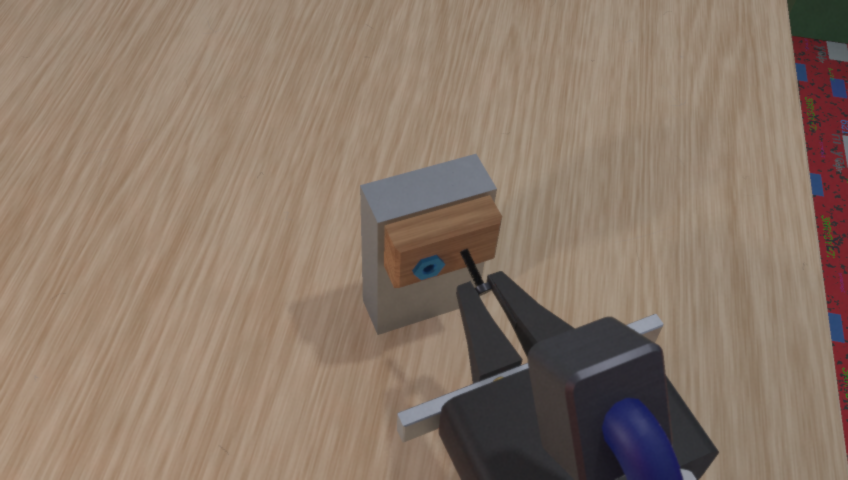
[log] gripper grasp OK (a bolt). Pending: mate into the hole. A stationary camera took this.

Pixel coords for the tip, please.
(463,250)
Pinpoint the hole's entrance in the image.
(429,269)
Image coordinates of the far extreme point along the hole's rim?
(431,272)
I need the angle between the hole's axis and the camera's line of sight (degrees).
59 deg
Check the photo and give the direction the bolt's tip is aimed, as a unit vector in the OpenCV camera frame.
[-0.42, -0.88, 0.21]
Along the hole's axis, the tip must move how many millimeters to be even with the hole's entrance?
4.2 mm
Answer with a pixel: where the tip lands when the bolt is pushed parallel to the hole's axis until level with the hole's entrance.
(459,242)
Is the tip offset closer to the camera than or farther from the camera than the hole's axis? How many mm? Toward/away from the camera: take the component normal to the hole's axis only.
closer, 8.0 mm
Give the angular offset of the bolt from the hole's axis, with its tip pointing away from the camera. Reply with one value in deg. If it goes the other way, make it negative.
-21
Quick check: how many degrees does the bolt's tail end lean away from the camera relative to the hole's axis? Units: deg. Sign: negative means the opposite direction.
+21
